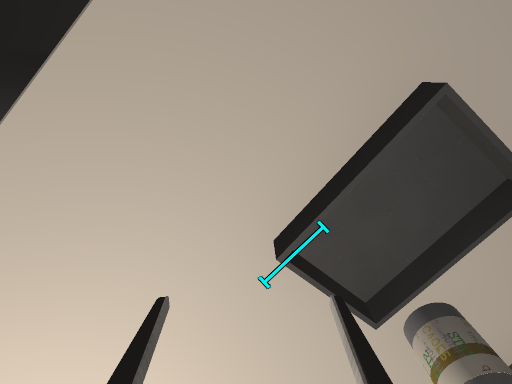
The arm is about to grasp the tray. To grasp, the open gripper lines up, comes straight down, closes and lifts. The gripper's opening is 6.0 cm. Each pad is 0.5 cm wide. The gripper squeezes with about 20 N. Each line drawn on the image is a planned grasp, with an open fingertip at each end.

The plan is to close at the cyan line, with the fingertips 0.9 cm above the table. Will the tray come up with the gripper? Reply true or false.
true
